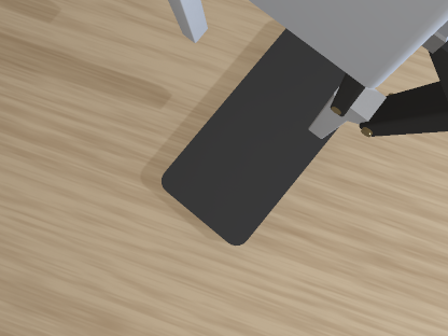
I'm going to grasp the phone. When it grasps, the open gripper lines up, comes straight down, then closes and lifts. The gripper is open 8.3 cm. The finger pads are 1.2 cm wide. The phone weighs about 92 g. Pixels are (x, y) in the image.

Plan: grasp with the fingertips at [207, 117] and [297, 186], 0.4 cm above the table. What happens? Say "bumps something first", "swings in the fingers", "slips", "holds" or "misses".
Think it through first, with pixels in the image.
Way in: clear.
The fingers overlap it by 0.5 cm from their tips.
Width at the pads: 7.5 cm
Once gripped, the pads press on it head-on.
Weight: about 92 g
Center of mass: [267, 132], 1.8 cm horizontally from the middle of where it's gripped
The pads can hold that.
Answer: holds
